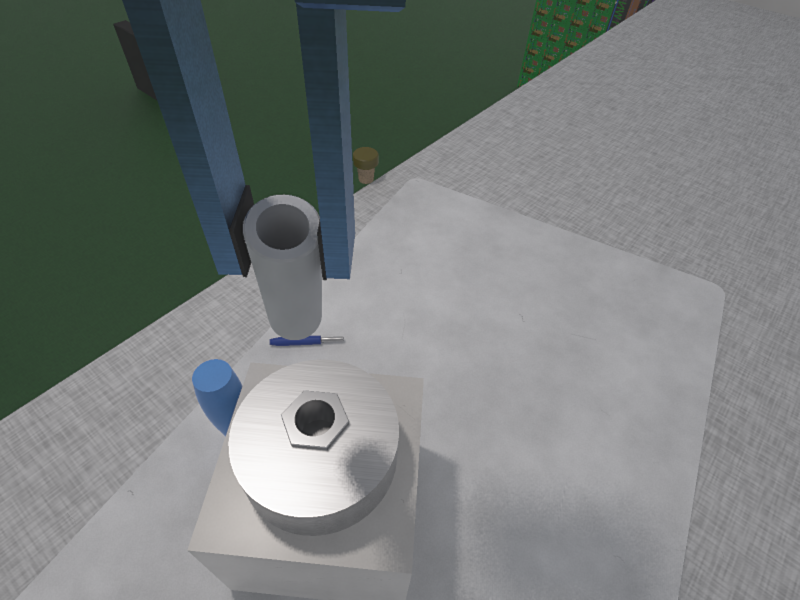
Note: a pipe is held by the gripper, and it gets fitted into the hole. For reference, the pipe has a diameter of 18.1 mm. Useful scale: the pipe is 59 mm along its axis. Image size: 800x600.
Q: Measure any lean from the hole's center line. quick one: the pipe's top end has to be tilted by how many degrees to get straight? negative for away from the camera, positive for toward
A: -20°
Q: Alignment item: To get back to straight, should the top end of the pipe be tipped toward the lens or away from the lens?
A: The top end should be tipped 20° away from the lens.
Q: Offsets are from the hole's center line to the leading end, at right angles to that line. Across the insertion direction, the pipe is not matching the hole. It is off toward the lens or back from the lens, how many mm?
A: Back from the lens, 1.3 mm.
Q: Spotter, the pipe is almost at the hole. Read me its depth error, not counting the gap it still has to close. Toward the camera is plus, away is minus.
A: -1.3 mm
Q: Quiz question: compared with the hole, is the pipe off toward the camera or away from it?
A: Away from it
